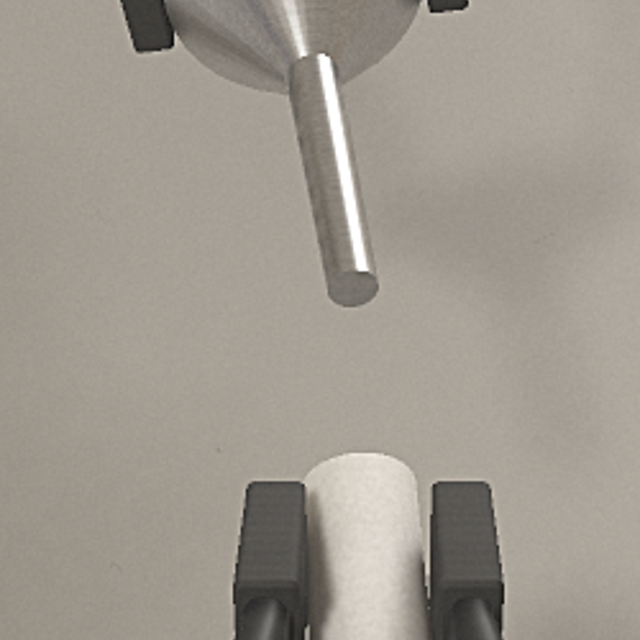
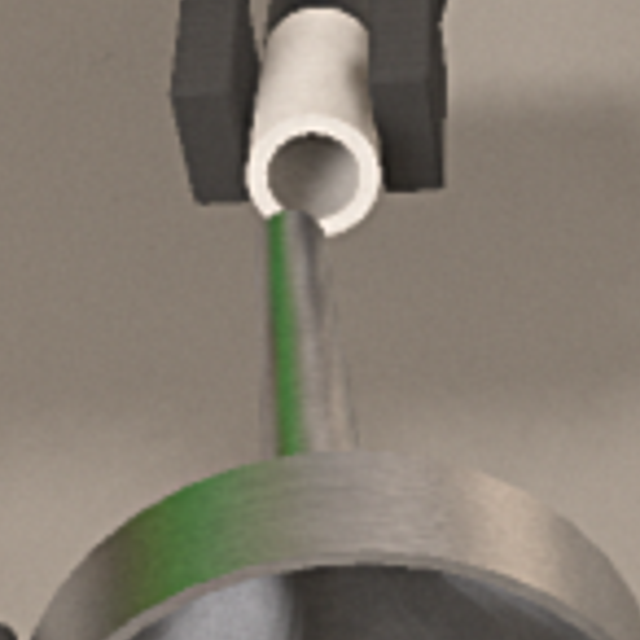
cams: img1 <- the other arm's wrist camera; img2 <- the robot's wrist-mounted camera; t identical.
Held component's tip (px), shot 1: (353, 288)
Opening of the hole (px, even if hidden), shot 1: (358, 487)
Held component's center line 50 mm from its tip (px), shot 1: (305, 39)
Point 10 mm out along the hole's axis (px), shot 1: (353, 411)
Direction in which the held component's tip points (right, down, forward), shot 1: [0.14, 0.68, -0.72]
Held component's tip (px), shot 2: (289, 241)
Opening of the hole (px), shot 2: (313, 176)
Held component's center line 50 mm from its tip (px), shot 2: (325, 592)
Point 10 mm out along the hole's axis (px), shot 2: (310, 220)
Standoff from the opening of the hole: 24 mm
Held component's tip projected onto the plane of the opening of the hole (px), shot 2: (298, 132)
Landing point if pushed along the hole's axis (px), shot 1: (367, 461)
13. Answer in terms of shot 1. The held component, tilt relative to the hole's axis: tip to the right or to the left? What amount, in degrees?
Right, 4°
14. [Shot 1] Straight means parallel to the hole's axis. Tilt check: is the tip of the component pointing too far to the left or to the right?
right
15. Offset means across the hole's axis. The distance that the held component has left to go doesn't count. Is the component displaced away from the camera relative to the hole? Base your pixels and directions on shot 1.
No
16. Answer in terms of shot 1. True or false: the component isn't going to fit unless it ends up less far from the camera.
False
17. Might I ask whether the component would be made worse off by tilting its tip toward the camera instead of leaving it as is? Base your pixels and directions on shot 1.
Yes
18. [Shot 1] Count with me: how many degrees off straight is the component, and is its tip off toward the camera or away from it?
3 degrees, toward the camera.
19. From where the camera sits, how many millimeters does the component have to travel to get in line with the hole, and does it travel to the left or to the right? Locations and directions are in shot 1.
1 mm, to the left
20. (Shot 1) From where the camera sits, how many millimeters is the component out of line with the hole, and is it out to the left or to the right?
1 mm, to the right
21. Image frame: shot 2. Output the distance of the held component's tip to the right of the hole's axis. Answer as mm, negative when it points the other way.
-2
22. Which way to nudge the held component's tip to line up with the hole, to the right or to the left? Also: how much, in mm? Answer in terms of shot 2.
Right, 2 mm
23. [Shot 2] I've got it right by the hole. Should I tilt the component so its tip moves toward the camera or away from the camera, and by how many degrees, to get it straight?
Tip away from the camera, 2°
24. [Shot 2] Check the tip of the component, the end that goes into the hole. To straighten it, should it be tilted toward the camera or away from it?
Away from it
